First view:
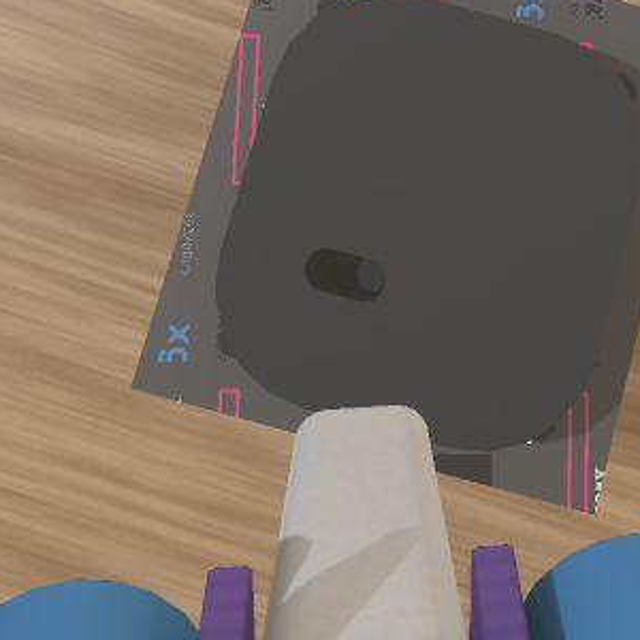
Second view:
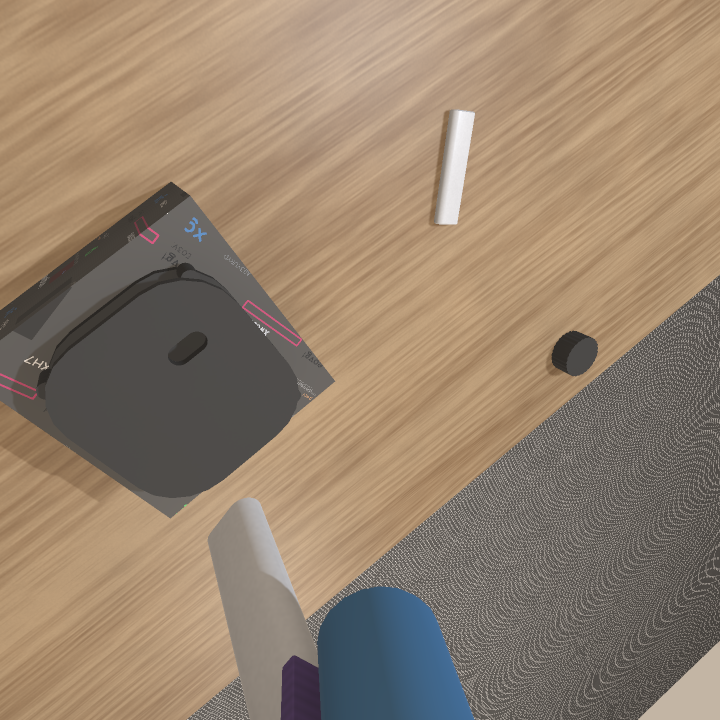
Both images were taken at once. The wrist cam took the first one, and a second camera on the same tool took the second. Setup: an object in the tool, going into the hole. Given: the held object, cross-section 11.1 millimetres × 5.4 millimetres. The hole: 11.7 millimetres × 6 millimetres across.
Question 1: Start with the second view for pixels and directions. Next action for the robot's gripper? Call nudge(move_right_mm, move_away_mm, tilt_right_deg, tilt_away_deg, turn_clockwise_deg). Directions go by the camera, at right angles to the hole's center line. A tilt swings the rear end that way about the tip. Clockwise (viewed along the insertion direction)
nudge(3.8, -3.6, 2, -2, 17)
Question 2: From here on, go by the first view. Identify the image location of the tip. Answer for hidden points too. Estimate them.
(361,440)
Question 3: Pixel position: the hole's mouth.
(345,274)
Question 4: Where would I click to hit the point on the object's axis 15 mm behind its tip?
(362,518)
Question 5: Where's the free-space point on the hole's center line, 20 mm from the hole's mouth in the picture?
(335,310)
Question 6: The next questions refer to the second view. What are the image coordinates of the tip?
(233,521)
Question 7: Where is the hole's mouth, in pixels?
(187,348)
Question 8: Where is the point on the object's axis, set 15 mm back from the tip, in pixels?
(256,596)
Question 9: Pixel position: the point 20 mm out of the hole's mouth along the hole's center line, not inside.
(201,379)
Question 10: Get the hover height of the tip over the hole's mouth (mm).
65
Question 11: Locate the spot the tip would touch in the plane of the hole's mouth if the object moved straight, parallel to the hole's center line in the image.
(178,364)
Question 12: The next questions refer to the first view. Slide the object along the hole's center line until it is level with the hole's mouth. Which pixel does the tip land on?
(381,270)
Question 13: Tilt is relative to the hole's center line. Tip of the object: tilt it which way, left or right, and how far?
3° to the right
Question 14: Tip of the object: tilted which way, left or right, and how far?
3° to the left
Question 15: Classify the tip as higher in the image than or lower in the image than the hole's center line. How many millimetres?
1 mm higher
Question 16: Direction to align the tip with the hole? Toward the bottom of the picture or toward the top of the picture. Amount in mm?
1 mm down
